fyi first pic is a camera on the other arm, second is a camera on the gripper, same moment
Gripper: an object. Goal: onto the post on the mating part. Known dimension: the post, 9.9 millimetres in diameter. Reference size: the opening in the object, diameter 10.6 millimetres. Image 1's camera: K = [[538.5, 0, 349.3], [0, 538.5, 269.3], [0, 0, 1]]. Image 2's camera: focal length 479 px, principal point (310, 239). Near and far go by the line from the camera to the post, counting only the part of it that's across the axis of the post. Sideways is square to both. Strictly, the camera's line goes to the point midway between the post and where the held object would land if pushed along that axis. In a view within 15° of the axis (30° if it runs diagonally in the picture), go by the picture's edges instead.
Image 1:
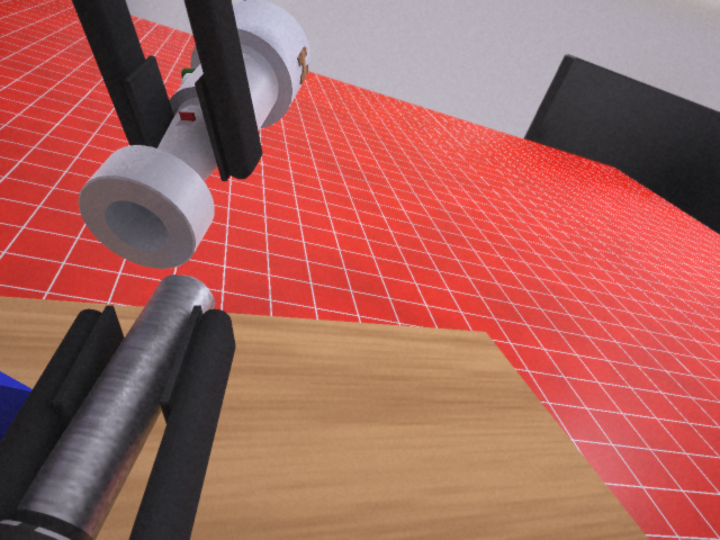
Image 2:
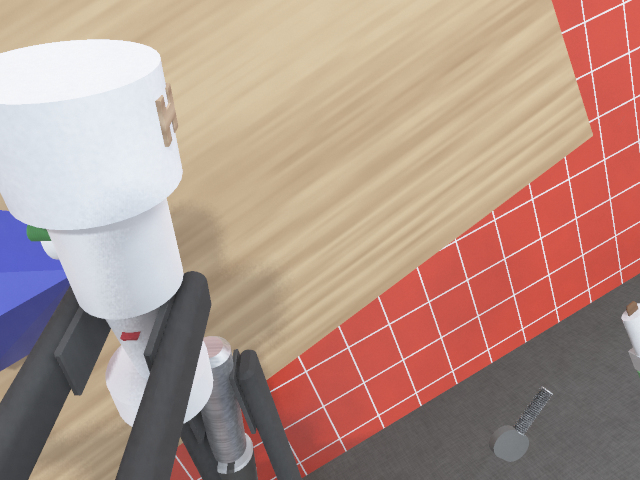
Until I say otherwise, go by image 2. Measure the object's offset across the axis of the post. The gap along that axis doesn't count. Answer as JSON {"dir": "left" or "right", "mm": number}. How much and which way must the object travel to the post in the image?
{"dir": "right", "mm": 11}
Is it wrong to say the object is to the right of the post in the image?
Yes
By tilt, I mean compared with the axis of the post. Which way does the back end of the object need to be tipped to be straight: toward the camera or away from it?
The back end needs to be tipped away from the camera.
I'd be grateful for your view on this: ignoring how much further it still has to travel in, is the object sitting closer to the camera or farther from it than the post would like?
closer
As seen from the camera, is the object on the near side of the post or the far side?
near
